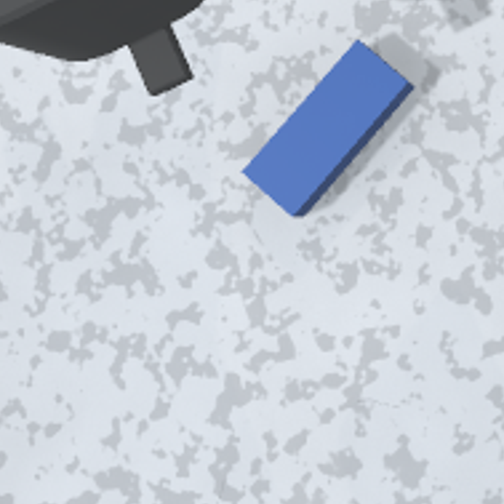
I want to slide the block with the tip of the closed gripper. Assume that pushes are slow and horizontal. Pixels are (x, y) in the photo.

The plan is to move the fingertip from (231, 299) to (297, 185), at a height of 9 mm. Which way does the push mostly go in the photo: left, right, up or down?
up

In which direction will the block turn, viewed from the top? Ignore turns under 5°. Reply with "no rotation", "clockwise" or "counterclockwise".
no rotation
